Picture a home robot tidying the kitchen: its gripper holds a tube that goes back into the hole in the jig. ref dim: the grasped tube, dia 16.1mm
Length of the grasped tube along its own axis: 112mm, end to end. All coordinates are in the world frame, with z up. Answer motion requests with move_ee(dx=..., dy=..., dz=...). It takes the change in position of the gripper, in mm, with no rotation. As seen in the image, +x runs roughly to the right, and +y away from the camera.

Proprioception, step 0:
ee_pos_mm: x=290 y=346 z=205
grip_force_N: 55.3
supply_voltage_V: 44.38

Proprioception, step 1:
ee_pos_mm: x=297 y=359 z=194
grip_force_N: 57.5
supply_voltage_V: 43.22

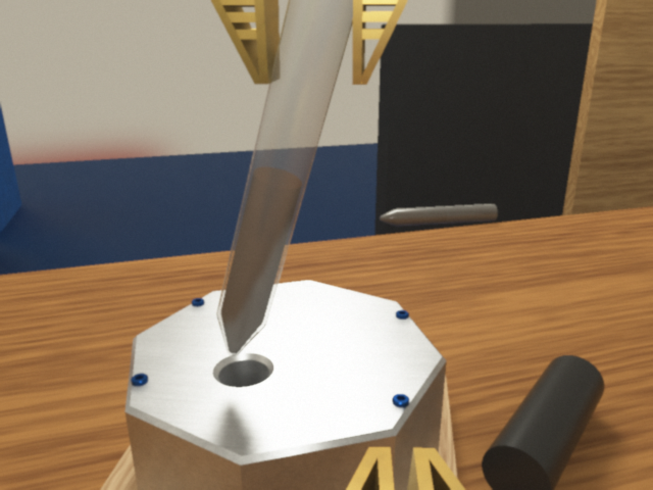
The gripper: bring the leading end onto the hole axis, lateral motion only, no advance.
move_ee(dx=2, dy=6, dz=0)
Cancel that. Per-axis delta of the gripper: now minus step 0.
x=7 y=13 z=-11
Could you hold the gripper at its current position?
move_ee(dx=0, dy=0, dz=0)
